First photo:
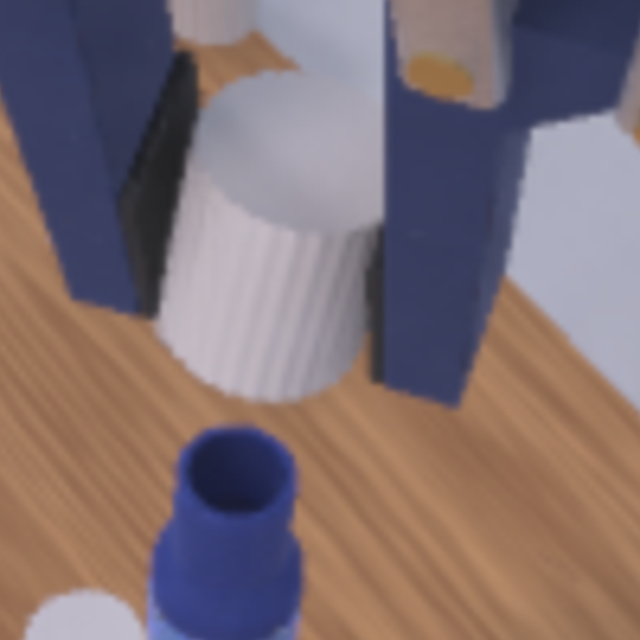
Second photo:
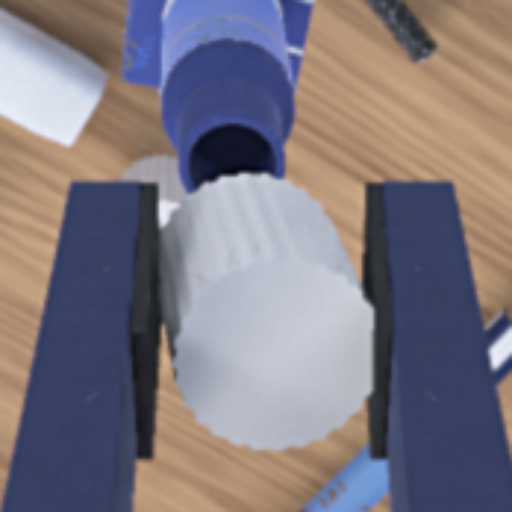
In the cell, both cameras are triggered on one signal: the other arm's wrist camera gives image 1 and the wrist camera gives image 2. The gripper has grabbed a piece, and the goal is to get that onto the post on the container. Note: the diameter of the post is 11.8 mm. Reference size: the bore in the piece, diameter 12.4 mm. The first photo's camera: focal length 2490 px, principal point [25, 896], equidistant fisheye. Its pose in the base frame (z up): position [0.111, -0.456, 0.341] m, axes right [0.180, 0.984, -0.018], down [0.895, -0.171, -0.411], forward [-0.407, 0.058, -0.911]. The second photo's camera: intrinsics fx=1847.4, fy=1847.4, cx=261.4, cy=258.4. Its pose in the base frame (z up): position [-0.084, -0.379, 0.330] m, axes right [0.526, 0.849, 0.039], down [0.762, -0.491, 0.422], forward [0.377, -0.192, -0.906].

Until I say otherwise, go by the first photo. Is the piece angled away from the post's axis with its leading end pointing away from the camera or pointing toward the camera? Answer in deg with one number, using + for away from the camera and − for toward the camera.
-2
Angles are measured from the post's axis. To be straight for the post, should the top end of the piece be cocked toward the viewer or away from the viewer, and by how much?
Toward the viewer, 2°
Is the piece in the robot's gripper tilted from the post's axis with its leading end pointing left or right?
left
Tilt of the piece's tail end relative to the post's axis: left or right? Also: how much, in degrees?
6° right
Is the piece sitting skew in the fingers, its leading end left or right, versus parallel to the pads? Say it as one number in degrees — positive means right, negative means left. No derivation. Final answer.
-8
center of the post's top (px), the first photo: [237, 473]
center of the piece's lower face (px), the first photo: [260, 319]
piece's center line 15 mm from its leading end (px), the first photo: [290, 207]
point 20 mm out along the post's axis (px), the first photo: [249, 348]
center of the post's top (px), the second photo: [232, 165]
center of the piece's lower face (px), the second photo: [246, 261]
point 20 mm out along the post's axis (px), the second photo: [236, 241]
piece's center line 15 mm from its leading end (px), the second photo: [267, 323]
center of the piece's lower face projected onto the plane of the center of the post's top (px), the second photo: [239, 165]
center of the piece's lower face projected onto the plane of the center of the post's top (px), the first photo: [244, 476]
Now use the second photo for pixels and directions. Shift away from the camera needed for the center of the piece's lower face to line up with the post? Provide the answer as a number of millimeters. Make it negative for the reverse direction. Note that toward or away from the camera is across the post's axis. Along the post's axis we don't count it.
-0.1
